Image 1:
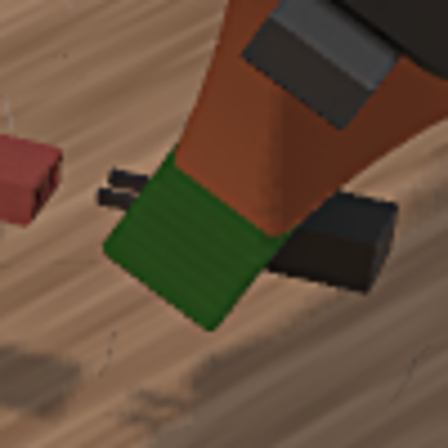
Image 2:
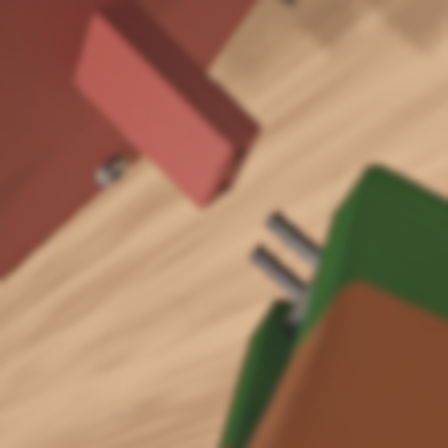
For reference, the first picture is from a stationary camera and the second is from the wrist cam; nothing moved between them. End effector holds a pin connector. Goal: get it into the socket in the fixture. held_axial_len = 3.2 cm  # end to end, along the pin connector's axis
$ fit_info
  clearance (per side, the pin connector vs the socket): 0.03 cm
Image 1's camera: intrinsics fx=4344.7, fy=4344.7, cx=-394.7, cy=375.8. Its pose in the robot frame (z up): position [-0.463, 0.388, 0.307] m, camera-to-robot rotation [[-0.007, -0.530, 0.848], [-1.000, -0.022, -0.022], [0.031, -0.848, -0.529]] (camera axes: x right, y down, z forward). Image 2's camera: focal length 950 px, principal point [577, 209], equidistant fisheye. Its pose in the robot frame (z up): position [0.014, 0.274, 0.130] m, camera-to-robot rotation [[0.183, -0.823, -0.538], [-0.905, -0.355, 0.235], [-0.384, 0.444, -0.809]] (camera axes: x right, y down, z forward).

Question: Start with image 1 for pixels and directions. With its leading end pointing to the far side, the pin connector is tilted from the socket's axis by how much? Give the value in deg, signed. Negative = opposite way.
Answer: -3

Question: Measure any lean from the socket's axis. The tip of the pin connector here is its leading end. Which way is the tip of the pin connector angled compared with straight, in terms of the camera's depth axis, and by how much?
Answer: Toward the camera, 3°

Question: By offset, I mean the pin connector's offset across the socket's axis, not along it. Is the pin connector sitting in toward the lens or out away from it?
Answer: in

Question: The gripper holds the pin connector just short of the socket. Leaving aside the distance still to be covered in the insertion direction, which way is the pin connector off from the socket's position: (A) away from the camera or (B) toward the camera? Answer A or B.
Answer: B

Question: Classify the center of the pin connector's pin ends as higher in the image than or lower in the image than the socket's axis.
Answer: higher

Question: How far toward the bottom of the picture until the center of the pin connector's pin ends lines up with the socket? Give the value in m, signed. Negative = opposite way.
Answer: 0.0017

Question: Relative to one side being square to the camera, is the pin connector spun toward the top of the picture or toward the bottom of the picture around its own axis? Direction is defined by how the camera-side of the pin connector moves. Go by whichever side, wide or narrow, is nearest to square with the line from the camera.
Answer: down
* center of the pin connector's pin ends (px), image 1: [103, 186]
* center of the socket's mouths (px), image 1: [46, 188]
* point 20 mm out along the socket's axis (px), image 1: [217, 229]
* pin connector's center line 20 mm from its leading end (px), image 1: [279, 225]
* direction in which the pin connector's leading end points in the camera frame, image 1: [-0.93, -0.23, 0.29]
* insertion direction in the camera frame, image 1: [-0.91, -0.24, 0.33]
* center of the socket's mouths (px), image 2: [233, 170]
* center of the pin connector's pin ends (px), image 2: [262, 233]
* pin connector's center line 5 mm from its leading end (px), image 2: [299, 266]
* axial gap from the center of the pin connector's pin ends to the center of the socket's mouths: 0.0068 m
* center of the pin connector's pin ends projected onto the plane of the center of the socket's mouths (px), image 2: [214, 187]
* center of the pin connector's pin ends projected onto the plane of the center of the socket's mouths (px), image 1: [45, 172]

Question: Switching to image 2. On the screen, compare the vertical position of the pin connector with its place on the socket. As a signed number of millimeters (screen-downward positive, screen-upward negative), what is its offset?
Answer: +2.5 mm
